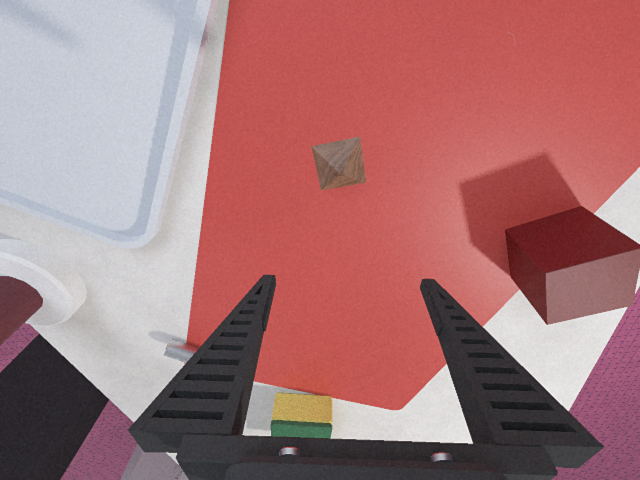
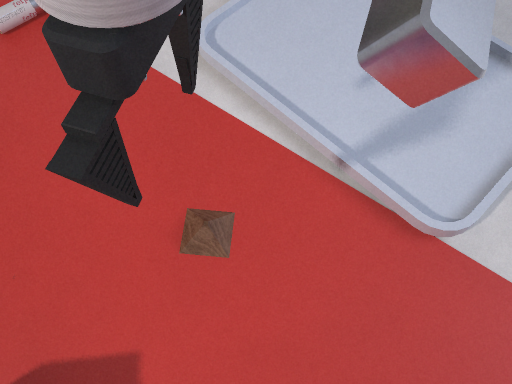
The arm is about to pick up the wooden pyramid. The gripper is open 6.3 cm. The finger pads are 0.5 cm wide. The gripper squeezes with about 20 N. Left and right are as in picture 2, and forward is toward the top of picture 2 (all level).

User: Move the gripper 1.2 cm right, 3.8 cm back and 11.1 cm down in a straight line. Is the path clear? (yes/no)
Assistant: no
